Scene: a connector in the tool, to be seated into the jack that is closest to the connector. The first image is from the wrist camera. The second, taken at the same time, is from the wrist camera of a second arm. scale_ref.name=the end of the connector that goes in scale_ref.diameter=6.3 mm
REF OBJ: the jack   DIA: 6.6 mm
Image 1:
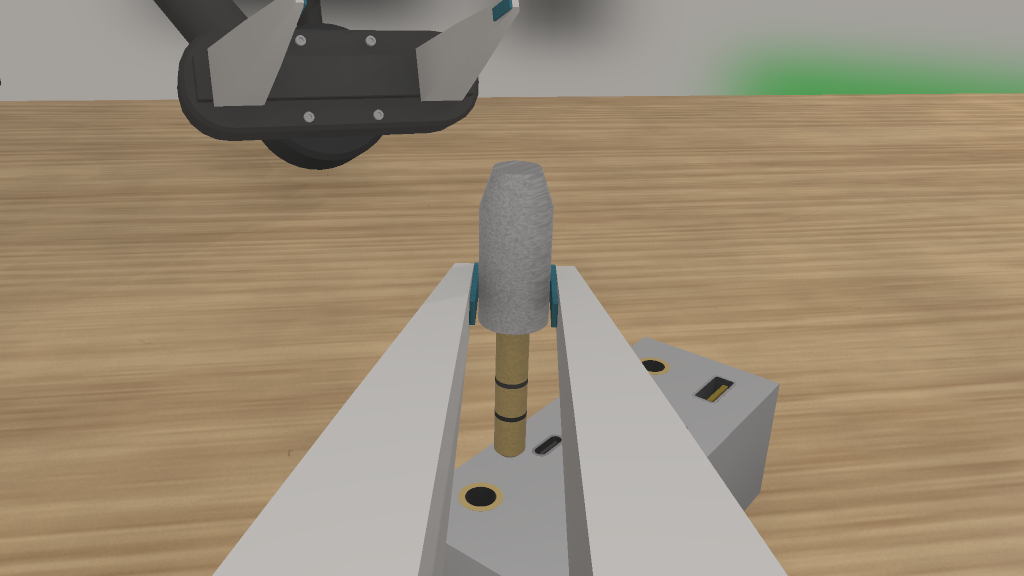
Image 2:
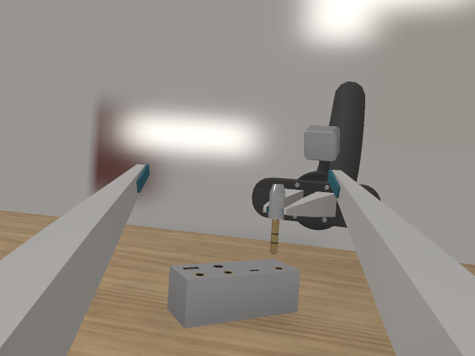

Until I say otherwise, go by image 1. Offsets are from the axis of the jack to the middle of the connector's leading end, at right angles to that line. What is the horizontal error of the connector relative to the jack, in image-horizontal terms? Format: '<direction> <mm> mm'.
right 6 mm
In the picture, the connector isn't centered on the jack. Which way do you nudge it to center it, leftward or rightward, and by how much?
Leftward, 6 mm
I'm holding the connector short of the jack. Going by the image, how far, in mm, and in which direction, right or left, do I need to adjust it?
6 mm, left
